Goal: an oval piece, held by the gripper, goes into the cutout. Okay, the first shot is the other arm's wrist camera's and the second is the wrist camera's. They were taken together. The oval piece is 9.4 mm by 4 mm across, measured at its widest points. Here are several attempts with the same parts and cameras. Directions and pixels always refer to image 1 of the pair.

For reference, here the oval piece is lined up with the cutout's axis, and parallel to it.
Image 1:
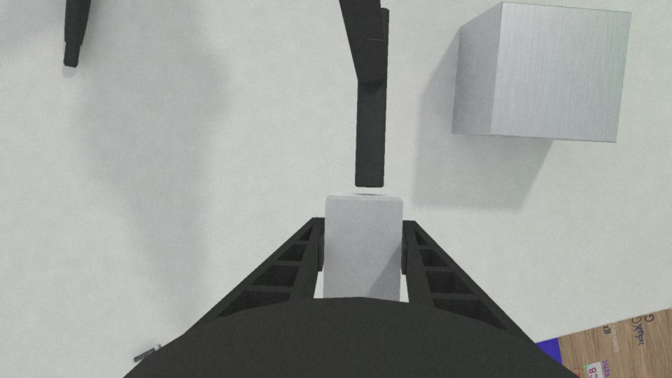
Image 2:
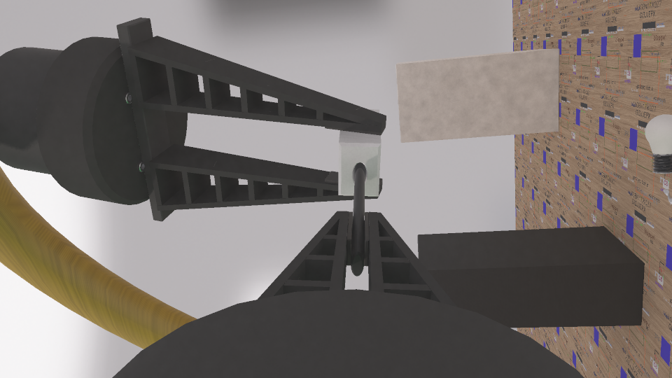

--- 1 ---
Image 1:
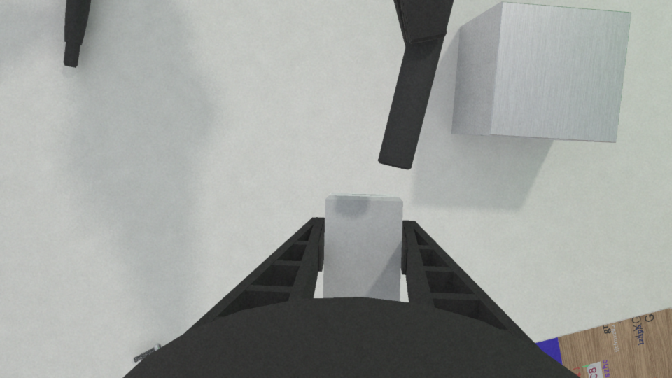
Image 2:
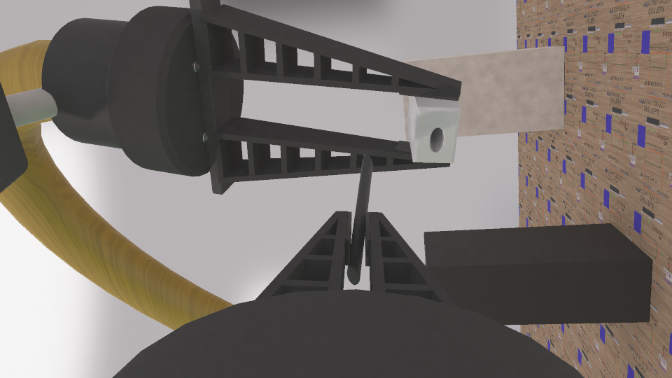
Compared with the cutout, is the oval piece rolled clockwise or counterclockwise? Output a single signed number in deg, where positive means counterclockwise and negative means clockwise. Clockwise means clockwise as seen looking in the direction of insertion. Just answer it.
+6

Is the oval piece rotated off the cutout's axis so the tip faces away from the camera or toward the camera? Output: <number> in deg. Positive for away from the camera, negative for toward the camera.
+4

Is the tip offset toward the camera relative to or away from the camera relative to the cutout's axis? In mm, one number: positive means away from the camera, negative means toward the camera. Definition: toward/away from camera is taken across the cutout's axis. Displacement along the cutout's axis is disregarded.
-27.1

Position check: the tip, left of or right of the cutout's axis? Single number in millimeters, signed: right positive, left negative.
+7.1

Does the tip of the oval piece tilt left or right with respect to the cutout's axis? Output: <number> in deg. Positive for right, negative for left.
-12

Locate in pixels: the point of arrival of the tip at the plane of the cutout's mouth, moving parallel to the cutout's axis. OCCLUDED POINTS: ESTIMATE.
[392, 202]

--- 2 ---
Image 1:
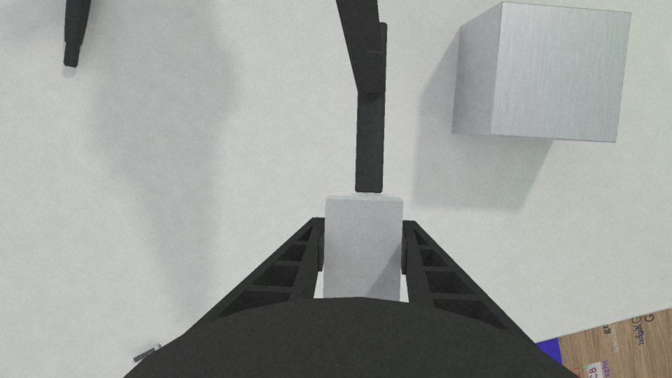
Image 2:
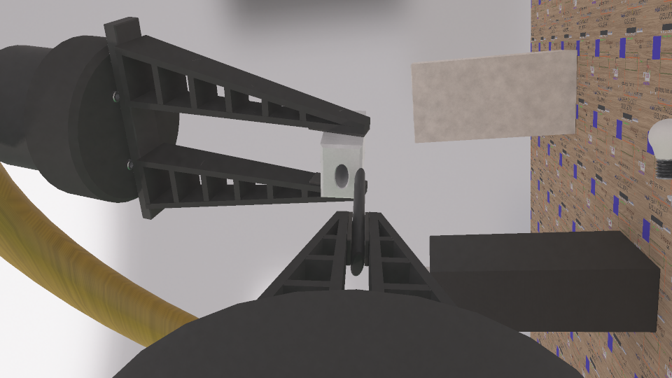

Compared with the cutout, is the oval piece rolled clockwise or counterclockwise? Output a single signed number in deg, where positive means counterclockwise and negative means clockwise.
-7

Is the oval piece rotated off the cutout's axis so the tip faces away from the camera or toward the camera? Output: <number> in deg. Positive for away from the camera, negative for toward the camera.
-2

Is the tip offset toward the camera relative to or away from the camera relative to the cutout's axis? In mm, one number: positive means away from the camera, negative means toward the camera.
+7.2

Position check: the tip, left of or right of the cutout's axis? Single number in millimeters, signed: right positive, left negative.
-0.1

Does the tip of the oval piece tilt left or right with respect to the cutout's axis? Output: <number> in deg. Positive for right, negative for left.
0

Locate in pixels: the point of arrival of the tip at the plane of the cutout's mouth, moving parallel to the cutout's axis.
[368, 193]
